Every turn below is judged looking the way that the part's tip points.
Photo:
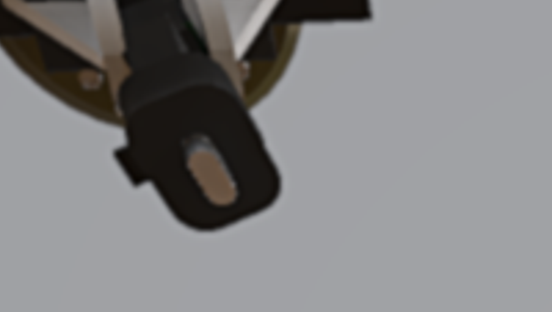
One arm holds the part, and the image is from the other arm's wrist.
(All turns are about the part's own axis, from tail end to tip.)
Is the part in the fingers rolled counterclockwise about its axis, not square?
no
